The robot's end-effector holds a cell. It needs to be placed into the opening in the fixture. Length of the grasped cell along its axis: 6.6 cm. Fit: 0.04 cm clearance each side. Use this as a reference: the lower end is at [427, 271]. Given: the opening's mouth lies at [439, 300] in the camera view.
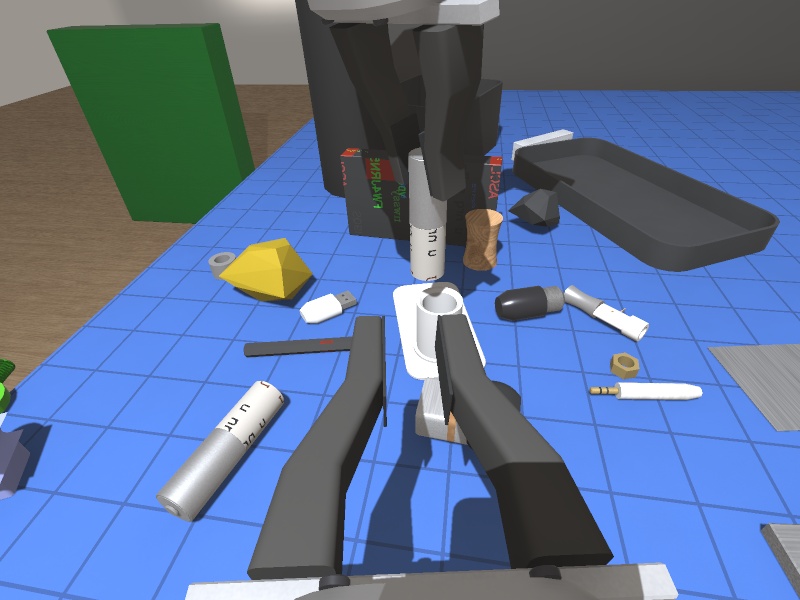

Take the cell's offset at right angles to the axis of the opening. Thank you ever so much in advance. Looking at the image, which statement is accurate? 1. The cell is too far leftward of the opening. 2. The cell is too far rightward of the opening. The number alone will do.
1

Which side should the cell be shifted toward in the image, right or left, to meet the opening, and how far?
Right, 7 mm

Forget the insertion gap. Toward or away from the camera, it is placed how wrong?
Too far away from the camera

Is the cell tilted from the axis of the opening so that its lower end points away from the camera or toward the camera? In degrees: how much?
0°
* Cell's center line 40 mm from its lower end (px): [428, 203]
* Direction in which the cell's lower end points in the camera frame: [0.03, 0.79, 0.61]
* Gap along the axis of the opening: 14 mm
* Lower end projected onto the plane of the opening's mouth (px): [427, 292]
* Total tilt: 0°
